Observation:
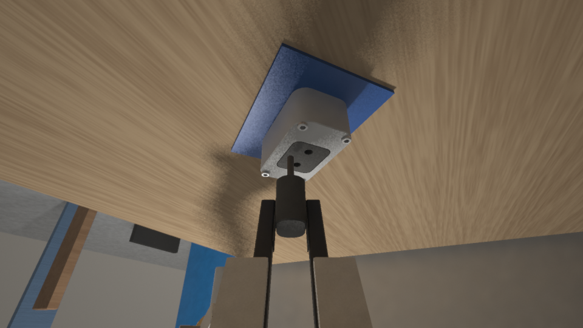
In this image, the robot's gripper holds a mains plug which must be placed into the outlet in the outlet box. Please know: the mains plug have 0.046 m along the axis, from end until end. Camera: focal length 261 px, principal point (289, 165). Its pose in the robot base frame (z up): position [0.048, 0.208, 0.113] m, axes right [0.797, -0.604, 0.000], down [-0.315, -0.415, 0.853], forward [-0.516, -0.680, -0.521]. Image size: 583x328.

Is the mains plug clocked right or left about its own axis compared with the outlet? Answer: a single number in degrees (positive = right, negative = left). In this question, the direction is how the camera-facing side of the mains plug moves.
-25
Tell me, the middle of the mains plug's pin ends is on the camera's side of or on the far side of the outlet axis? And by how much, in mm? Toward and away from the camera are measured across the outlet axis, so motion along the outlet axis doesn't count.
camera's side, 10.3 mm
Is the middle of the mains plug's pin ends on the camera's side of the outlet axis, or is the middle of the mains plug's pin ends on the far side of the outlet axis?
camera's side
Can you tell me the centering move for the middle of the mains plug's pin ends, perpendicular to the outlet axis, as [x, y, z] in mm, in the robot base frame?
[1.1, -13.4, 0.0]
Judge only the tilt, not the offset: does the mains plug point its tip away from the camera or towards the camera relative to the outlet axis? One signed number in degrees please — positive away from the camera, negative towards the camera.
0
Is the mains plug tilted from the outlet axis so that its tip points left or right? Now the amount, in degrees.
0°
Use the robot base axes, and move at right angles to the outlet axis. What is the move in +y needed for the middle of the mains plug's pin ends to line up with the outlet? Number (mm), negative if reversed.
-13.4
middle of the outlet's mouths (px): (302, 158)
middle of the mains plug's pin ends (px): (290, 164)
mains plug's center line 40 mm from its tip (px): (290, 220)
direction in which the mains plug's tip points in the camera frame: [0.00, -0.85, 0.52]
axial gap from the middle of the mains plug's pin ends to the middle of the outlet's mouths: 11.1 mm
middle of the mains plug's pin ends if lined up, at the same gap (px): (302, 171)
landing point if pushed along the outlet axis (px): (290, 151)
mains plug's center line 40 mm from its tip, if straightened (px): (290, 220)
